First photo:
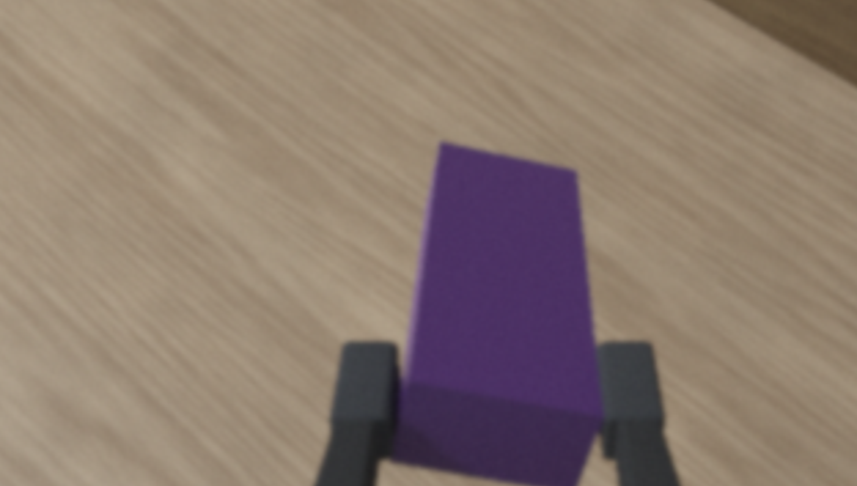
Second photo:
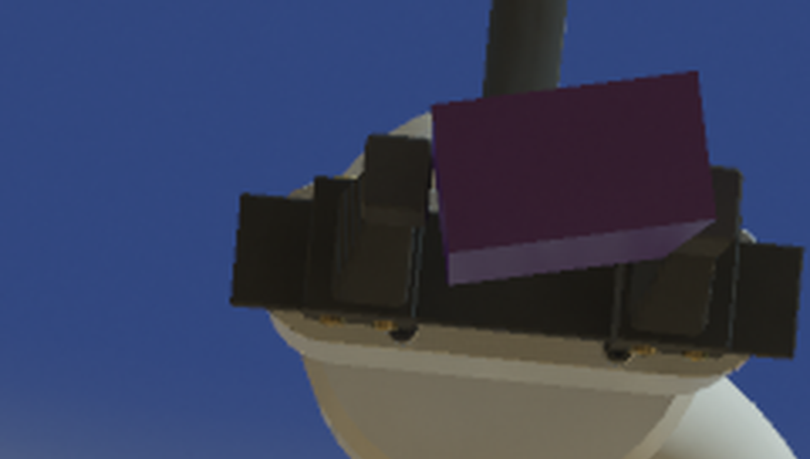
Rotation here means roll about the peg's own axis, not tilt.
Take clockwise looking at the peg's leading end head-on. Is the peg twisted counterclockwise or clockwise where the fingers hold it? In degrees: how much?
Counterclockwise, 13 degrees
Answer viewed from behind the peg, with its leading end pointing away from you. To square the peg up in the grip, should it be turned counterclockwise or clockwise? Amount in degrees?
Counterclockwise, 13 degrees
